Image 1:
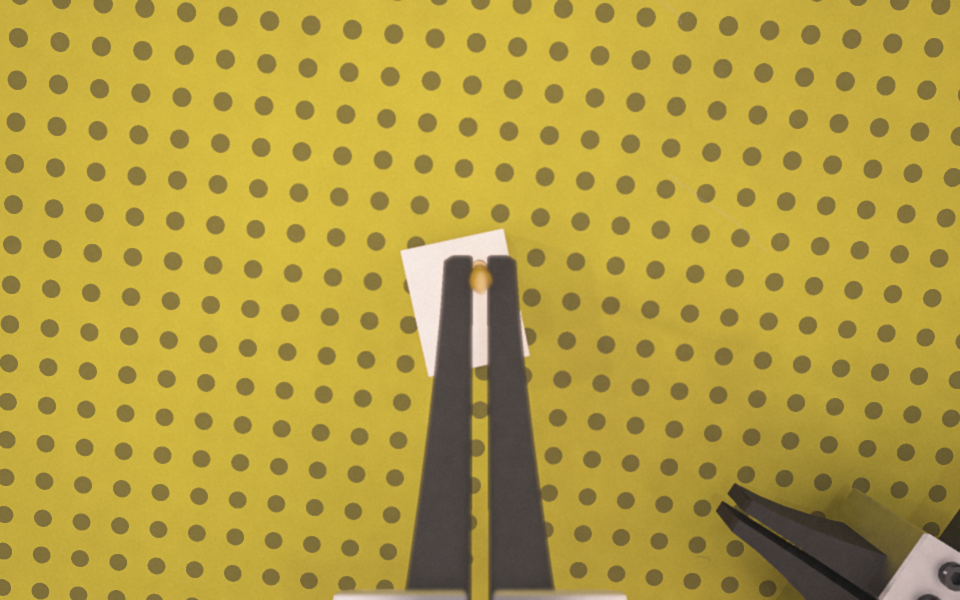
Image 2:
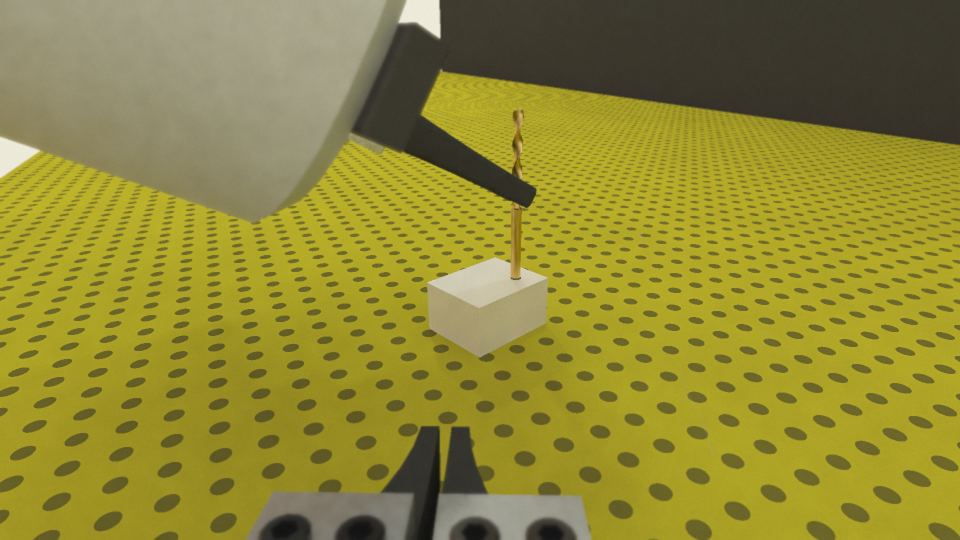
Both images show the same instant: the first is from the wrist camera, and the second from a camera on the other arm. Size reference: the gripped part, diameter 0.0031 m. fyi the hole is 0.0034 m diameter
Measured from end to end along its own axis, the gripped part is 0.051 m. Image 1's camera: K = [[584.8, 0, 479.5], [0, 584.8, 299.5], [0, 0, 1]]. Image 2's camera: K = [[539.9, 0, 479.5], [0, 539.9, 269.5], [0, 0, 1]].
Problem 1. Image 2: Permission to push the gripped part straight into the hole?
Yes. It's lined up and straight, so guide it straight in.

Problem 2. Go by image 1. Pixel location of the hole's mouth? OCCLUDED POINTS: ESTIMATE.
(479, 267)

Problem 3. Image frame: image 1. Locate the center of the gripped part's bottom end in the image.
(479, 267)

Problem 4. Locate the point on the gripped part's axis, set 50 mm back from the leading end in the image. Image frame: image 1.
(481, 282)

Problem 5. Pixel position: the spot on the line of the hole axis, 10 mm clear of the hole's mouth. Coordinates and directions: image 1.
(479, 268)

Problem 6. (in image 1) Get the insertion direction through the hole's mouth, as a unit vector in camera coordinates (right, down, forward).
[0.00, -0.09, 1.00]

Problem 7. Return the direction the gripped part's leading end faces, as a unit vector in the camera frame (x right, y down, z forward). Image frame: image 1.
[-0.01, -0.10, 1.00]

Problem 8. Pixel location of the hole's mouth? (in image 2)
(515, 277)

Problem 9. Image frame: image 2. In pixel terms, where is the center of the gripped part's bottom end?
(515, 277)

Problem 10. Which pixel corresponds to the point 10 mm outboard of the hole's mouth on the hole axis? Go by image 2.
(516, 247)

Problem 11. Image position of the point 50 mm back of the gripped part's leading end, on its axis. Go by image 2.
(518, 111)

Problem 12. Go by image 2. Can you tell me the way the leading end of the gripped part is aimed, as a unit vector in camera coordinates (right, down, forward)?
[0.01, 0.91, 0.41]

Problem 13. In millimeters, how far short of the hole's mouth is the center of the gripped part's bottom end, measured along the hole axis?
0.2 mm

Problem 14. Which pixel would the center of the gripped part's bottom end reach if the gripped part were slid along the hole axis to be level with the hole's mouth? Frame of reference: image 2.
(515, 277)

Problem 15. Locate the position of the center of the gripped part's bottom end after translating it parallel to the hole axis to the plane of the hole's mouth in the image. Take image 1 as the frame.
(479, 267)

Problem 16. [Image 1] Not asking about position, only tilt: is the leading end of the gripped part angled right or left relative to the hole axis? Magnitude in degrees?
Left, 0.5°
